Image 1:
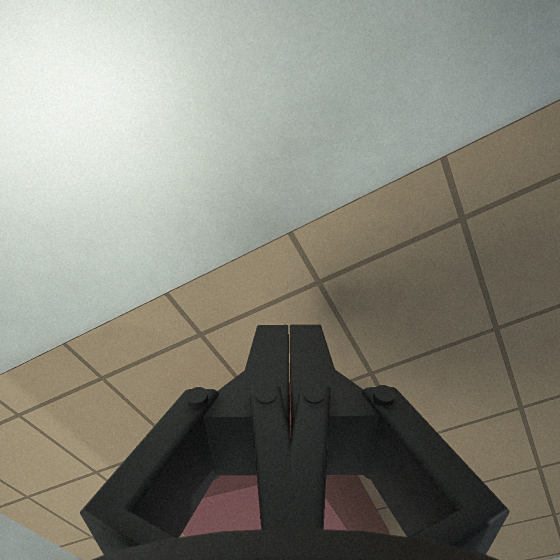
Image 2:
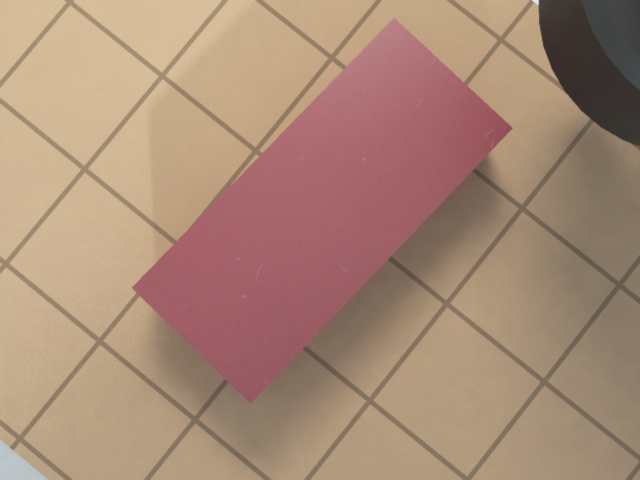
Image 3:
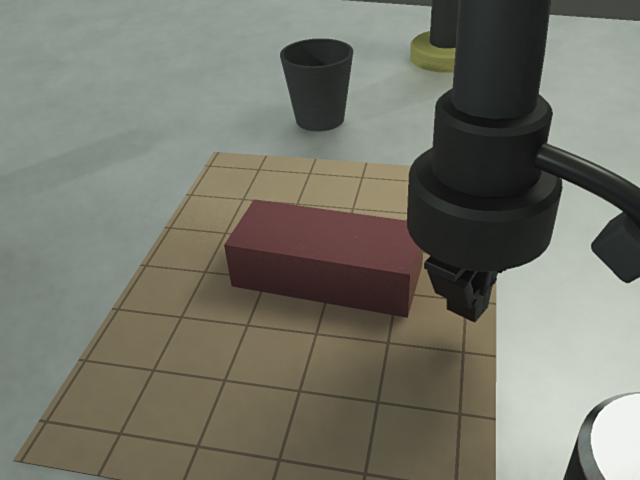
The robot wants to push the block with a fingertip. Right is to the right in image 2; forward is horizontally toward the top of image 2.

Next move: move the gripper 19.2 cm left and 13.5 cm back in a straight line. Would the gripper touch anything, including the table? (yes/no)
yes
